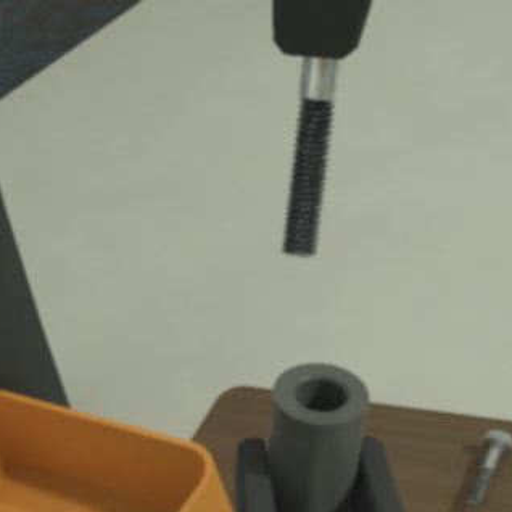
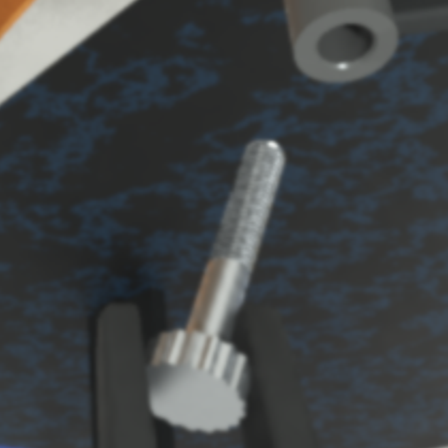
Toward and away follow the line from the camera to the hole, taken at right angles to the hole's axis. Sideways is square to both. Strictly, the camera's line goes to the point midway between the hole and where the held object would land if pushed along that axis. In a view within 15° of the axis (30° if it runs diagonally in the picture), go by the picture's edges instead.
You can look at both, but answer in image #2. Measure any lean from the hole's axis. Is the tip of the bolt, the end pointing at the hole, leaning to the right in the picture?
Yes

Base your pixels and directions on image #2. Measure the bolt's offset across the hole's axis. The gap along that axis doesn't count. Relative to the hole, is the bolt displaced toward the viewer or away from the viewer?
Away from the viewer

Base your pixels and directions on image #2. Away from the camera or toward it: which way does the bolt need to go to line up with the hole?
toward

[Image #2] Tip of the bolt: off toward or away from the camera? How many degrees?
Away, 7.3°

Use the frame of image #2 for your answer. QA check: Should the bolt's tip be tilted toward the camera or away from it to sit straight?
The tip should be tilted 7.3° toward the camera.

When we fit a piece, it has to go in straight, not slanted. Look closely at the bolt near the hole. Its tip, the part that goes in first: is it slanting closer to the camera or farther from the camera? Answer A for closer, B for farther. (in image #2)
B

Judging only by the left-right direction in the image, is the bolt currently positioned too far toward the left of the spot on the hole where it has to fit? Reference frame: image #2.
Yes
